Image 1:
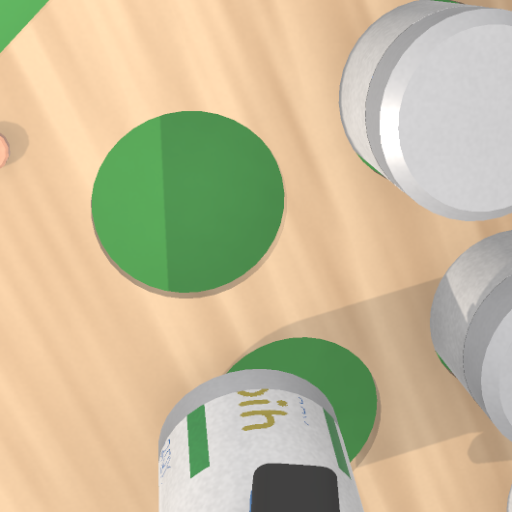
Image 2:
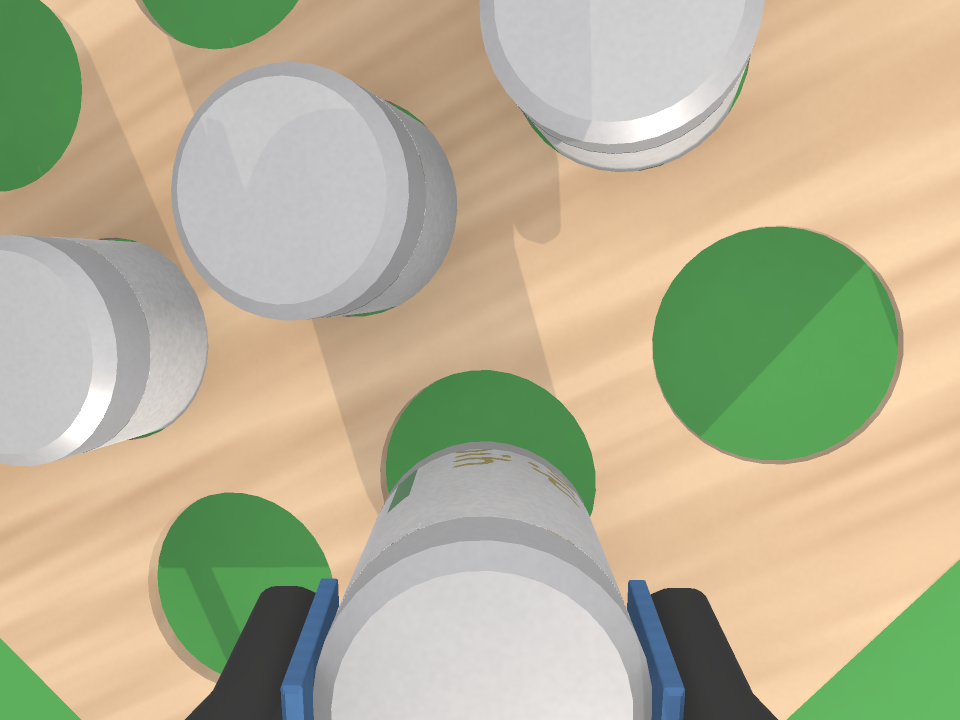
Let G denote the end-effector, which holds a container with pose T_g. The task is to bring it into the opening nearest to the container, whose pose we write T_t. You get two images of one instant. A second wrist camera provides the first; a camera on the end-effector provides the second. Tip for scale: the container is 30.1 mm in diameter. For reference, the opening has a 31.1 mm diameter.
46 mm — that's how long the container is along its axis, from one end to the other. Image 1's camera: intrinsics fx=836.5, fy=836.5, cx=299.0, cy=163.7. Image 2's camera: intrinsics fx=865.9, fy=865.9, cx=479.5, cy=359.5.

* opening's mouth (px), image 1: (295, 420)
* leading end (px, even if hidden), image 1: (248, 433)
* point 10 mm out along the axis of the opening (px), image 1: (306, 452)
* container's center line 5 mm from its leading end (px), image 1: (251, 454)
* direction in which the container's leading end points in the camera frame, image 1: [-0.16, -0.42, 0.89]
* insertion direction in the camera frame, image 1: [-0.19, -0.23, 0.95]
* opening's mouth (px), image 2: (485, 479)
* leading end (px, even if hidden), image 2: (484, 544)
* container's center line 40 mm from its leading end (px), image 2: (482, 683)
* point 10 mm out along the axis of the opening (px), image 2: (469, 497)
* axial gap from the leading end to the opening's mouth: 2.8 mm
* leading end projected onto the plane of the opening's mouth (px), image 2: (488, 538)
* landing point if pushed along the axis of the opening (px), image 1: (246, 424)

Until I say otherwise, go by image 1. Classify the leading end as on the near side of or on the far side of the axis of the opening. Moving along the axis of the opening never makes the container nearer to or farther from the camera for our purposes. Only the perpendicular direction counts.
near side

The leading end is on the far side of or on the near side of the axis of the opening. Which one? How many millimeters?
near side, 2.3 mm

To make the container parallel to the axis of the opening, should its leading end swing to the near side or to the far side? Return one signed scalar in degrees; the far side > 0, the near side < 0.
10.8

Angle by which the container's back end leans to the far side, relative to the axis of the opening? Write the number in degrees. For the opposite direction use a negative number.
10.8

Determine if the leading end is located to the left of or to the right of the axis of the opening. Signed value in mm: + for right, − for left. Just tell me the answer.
-8.3

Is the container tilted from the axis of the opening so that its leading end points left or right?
right
